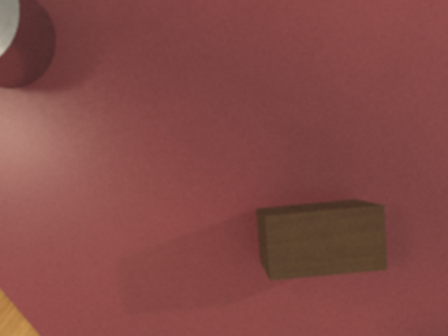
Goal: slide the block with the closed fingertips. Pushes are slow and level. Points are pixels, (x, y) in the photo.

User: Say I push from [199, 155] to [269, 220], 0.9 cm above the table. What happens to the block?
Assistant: It slides, and turns counterclockwise by about 25° (seen from above).
